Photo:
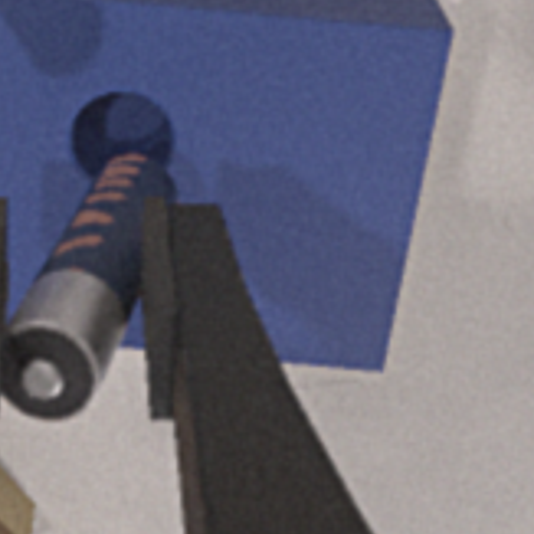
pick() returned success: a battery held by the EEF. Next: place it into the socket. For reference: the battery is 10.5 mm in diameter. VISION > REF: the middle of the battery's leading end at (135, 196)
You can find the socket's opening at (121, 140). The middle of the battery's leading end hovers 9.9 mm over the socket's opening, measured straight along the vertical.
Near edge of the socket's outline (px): (123, 92)
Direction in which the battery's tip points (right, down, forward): [0.22, -0.40, 0.89]
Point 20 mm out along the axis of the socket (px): (116, 211)
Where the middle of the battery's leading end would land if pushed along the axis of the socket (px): (137, 161)
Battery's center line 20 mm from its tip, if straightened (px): (132, 277)
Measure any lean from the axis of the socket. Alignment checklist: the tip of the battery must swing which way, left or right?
left
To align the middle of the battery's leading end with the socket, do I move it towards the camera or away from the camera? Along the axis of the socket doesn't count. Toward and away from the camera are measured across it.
Towards
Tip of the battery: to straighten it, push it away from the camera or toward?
Toward
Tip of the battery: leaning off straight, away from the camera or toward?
Away
